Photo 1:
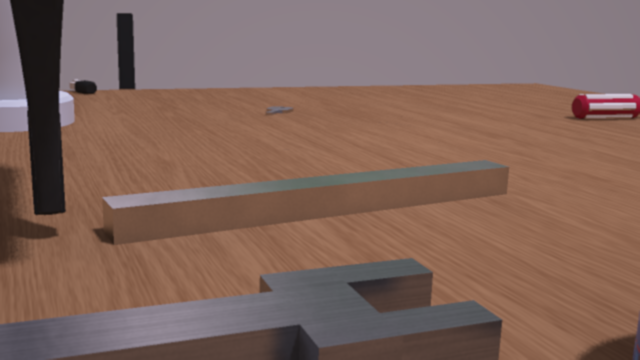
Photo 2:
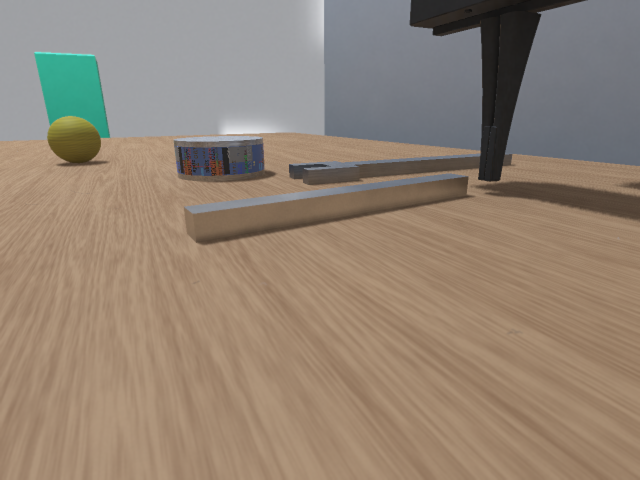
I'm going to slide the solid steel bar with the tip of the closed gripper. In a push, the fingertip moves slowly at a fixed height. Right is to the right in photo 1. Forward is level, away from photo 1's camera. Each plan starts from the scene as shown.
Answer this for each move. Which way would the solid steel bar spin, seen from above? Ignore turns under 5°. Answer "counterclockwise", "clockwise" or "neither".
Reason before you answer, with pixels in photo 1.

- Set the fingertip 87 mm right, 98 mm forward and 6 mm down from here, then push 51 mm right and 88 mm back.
Center of mass: (330, 195)
Path: (289, 173) to (408, 227)
Looking along the push, its line passes 9 mm left of the center of mass.
Pushing on the left turns it clockwise.
Answer: clockwise

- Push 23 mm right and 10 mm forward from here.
Center of mass: (330, 195)
Path: (49, 210) to (116, 205)
The line of the push goes through the center of mass.
That leaves almost no lever to turn it.
Answer: neither

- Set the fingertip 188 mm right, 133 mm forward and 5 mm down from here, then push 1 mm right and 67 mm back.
Center of mass: (330, 195)
Path: (470, 163) to (501, 193)
Looking along the push, its line passes 82 mm left of the center of mass.
Pushing on the left turns it clockwise.
Answer: clockwise

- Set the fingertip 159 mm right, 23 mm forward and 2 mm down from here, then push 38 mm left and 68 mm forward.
Center of mass: (330, 195)
Path: (458, 210) to (358, 171)
Looking along the push, its line passes 35 mm right of the center of mass.
Pushing on the right turns it counterclockwise.
Answer: counterclockwise

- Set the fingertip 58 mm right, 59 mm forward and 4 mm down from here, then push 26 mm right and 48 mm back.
Center of mass: (330, 195)
Path: (223, 186) to (274, 217)
Looking along the push, its line passes 36 mm right of the center of mass.
Pushing on the right turns it counterclockwise.
Answer: counterclockwise

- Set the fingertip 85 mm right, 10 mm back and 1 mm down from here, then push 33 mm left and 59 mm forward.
Center of mass: (330, 195)
Path: (272, 226) to (208, 184)
Looking along the push, its line passes 46 mm left of the center of mass.
Pushing on the left turns it clockwise.
Answer: clockwise

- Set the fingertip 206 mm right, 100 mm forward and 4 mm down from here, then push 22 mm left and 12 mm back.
Center of mass: (330, 195)
Path: (519, 176) to (481, 181)
The line of the push goes through the center of mass.
That leaves almost no lever to turn it.
Answer: neither

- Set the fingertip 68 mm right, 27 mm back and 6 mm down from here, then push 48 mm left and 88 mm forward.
Center of mass: (330, 195)
Path: (220, 253) to (142, 186)
Looking along the push, its line passes 69 mm left of the center of mass.
Pushing on the left turns it clockwise.
Answer: clockwise
